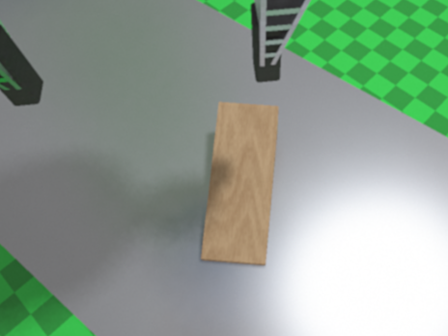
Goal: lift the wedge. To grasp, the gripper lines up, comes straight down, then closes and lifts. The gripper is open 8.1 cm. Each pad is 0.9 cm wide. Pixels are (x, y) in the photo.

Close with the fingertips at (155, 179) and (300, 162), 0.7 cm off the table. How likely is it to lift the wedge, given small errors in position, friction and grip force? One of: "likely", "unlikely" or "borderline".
likely
